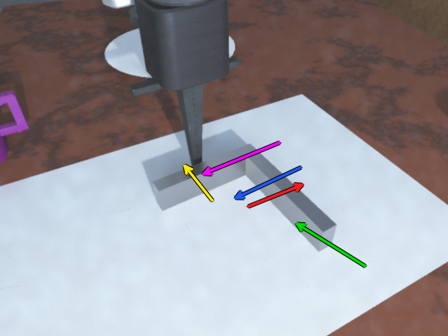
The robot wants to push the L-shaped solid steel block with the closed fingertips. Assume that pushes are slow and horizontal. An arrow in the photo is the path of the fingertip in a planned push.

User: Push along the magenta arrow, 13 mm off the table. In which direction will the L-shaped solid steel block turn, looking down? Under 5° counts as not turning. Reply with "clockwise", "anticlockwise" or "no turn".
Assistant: anticlockwise
